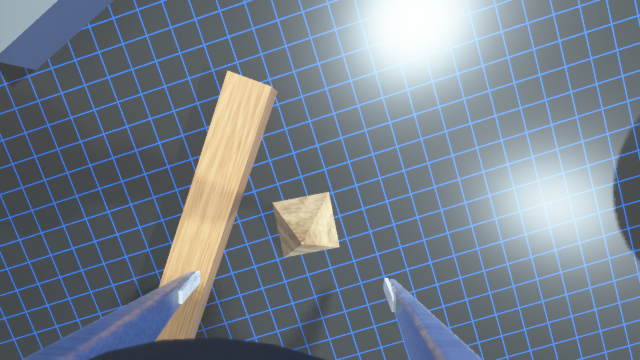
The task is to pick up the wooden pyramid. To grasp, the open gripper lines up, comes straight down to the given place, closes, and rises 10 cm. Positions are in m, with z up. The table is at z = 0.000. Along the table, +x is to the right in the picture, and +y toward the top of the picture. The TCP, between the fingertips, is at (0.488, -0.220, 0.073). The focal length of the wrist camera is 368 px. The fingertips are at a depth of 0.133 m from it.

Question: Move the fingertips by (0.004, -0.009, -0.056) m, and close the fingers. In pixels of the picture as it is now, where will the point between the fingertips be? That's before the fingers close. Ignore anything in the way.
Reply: (308, 253)

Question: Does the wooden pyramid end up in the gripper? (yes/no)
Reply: no

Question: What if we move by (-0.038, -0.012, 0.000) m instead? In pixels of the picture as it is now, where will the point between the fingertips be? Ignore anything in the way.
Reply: (189, 311)

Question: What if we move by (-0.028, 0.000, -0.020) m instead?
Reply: (228, 260)

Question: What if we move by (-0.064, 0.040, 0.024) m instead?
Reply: (60, 177)

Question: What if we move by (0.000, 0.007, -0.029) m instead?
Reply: (297, 237)

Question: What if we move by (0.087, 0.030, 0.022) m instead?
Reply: (586, 211)

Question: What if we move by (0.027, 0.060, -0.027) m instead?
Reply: (361, 114)

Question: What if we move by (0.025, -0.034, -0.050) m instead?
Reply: (350, 304)

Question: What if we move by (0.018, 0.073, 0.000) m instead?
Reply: (342, 71)
